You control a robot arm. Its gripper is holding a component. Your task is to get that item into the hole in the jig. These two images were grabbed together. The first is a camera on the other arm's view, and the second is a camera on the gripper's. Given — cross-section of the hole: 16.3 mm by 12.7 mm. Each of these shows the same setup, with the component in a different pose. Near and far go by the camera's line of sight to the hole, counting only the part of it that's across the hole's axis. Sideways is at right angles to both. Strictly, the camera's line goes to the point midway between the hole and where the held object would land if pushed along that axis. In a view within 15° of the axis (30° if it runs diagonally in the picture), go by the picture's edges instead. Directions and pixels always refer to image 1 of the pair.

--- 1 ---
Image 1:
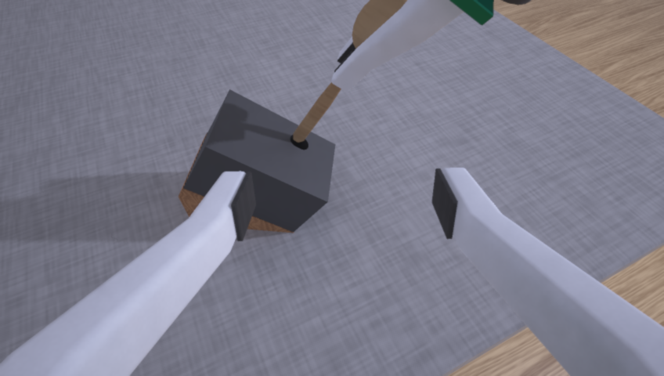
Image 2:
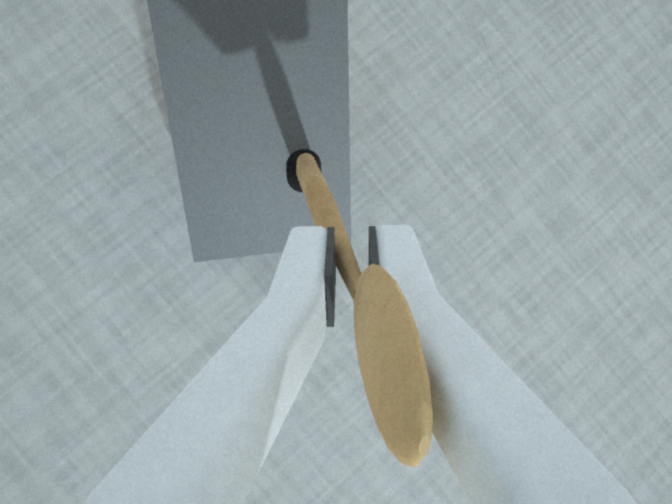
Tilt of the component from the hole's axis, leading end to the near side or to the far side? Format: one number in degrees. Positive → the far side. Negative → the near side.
2
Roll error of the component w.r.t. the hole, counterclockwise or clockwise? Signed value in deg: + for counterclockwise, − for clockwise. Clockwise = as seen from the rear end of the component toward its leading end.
-6
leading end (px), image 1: (296, 139)
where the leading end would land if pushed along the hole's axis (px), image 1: (296, 140)
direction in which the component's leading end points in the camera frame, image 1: [-0.49, 0.49, 0.72]

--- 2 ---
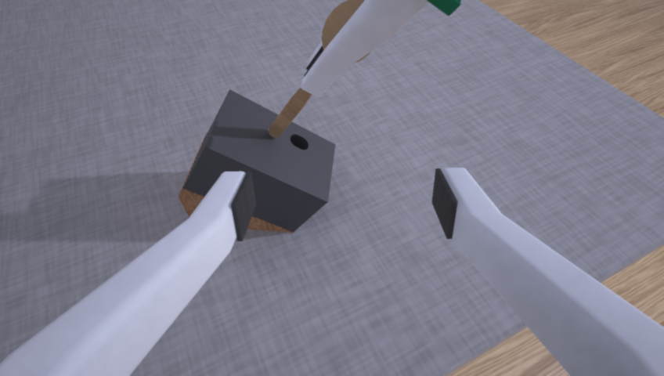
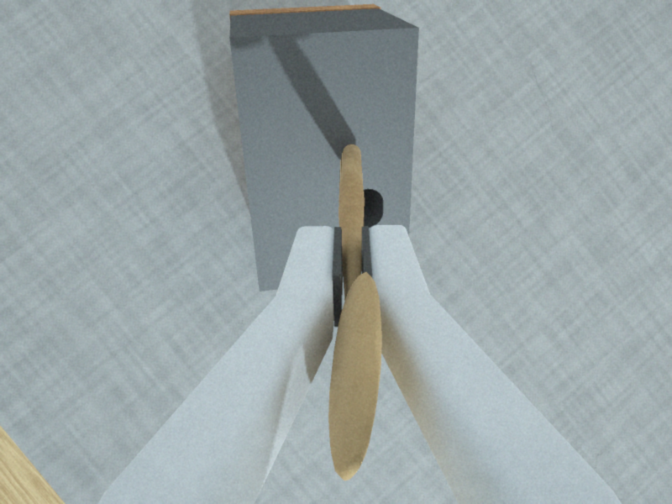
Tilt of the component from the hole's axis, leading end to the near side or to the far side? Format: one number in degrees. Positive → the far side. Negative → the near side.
10
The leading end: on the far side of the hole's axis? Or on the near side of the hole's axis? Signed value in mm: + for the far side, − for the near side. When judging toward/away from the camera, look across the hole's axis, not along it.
-12.2
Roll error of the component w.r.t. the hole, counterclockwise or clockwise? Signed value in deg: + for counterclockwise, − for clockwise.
-15
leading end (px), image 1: (272, 134)
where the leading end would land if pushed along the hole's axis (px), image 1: (272, 134)
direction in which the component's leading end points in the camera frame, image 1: [-0.48, 0.35, 0.80]

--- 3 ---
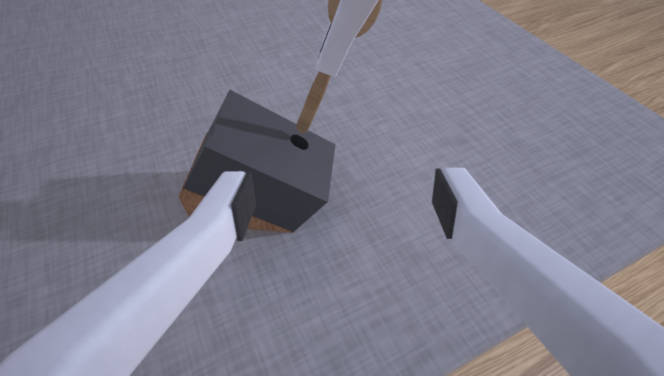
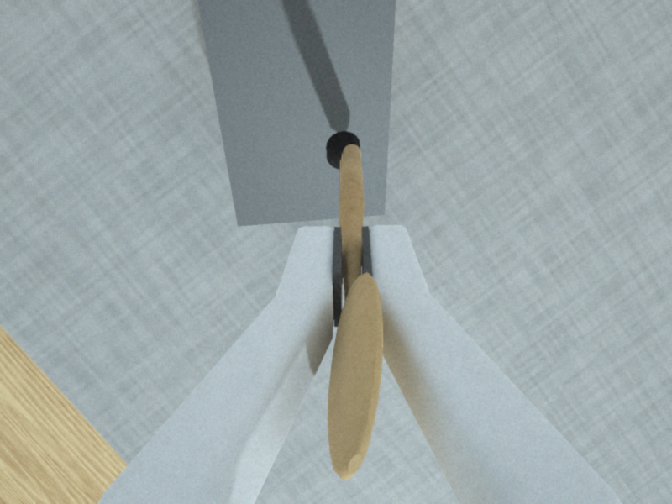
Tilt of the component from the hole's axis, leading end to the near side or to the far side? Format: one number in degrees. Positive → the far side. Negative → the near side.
10
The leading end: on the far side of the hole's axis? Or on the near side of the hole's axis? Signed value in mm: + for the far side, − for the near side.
0.0
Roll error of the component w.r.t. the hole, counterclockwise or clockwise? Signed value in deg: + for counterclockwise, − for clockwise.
-16
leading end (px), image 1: (300, 130)
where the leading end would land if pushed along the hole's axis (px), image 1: (294, 138)
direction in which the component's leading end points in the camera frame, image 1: [-0.32, 0.47, 0.83]

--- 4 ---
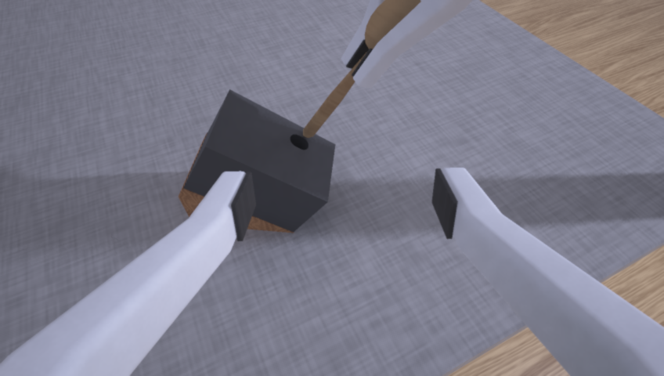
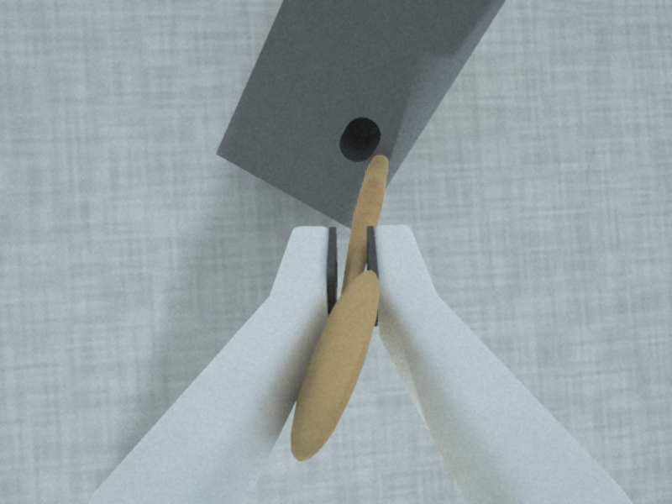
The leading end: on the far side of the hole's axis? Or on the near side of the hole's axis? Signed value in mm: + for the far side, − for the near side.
10.8
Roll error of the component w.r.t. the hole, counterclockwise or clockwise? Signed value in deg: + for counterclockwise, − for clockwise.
1
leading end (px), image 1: (306, 135)
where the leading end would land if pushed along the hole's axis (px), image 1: (306, 135)
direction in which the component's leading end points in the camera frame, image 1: [-0.51, 0.49, 0.71]

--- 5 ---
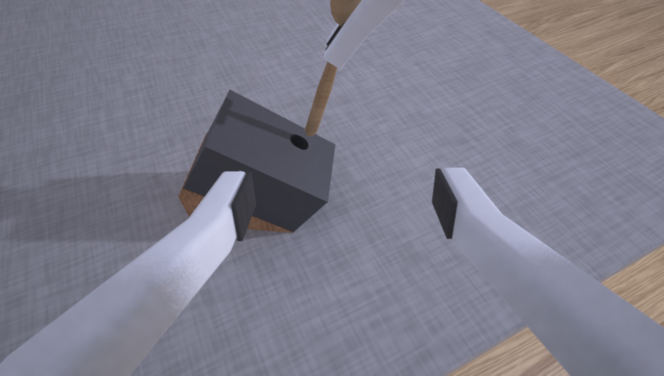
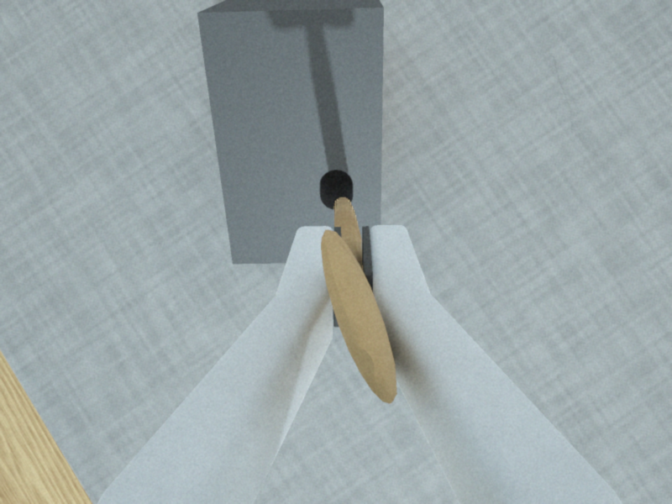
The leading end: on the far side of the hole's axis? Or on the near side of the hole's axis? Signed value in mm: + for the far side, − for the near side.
4.0
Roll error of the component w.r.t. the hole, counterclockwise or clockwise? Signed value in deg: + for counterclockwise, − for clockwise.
22
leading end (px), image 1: (309, 134)
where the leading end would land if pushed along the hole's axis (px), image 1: (304, 141)
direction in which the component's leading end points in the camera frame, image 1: [-0.27, 0.60, 0.75]
